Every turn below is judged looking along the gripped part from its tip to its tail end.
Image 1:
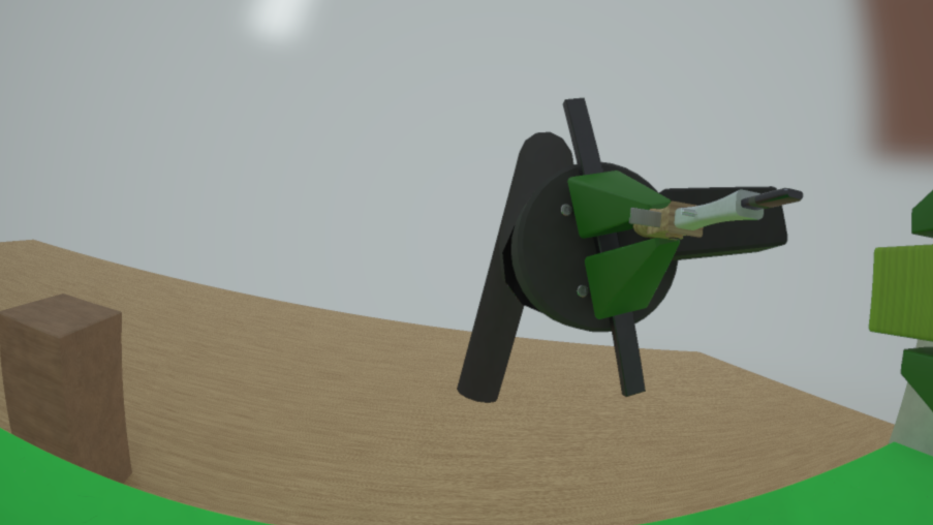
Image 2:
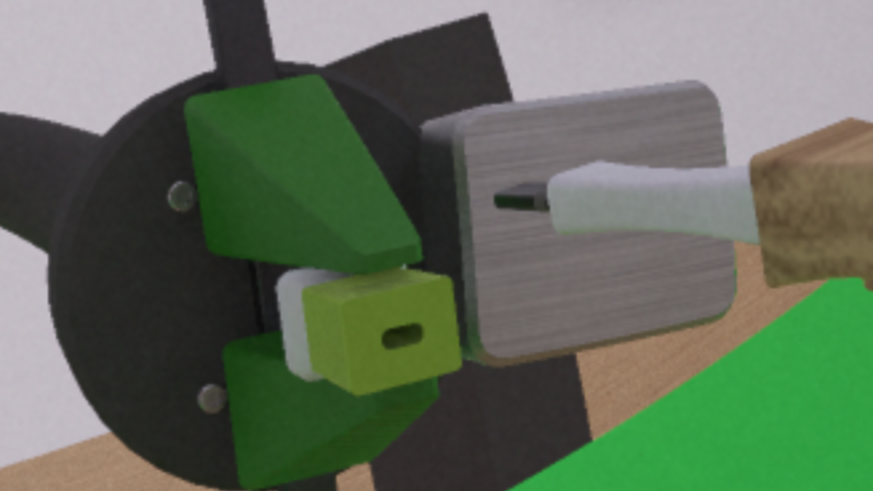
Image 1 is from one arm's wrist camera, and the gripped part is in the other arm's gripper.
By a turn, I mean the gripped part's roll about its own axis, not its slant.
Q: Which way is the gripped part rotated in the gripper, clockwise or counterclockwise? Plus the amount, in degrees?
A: clockwise, 18.5 degrees
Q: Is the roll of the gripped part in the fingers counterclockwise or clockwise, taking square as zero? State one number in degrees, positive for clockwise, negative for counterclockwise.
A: +18.5
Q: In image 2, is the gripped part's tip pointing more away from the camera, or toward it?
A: away
